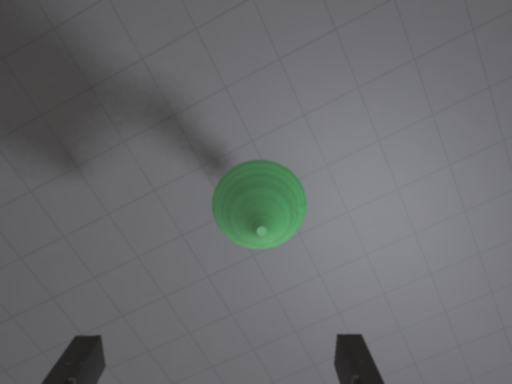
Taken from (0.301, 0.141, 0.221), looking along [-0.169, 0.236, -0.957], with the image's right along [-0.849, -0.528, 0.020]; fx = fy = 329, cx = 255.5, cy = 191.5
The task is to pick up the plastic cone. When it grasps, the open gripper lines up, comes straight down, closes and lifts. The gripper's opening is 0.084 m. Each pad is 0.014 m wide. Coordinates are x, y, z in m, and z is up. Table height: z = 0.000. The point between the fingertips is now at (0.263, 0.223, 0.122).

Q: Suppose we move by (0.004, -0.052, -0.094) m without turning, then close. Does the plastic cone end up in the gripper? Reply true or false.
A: false
